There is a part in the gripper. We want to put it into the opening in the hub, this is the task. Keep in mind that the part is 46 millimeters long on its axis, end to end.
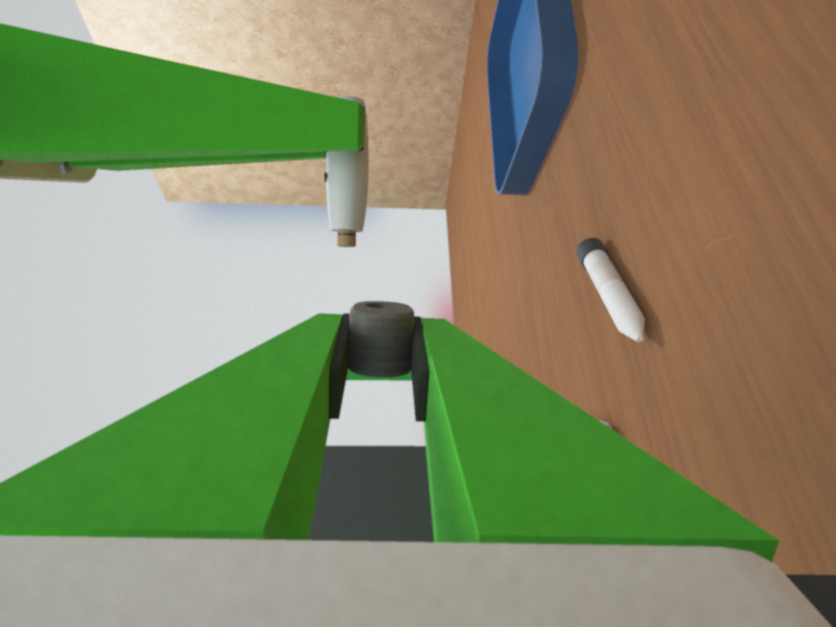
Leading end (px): [346, 246]
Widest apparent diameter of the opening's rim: 26 px
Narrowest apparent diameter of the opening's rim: 5 px
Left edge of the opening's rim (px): [365, 305]
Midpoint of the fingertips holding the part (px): [365, 132]
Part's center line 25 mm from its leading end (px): [347, 167]
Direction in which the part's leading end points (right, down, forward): [-0.02, 1.00, 0.03]
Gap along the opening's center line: 12.0 mm
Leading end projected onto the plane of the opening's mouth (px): [345, 283]
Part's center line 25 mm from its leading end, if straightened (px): [348, 165]
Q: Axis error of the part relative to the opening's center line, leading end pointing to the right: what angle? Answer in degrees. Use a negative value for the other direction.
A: +1
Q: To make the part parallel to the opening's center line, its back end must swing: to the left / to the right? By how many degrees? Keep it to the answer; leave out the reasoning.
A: Right, 1 degree
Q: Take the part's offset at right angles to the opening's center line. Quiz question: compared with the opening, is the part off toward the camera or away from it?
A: Away from it
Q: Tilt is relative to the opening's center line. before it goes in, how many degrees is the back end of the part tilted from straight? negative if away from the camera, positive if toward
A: -10°
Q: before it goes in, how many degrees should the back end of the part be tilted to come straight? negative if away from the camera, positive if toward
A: +10°
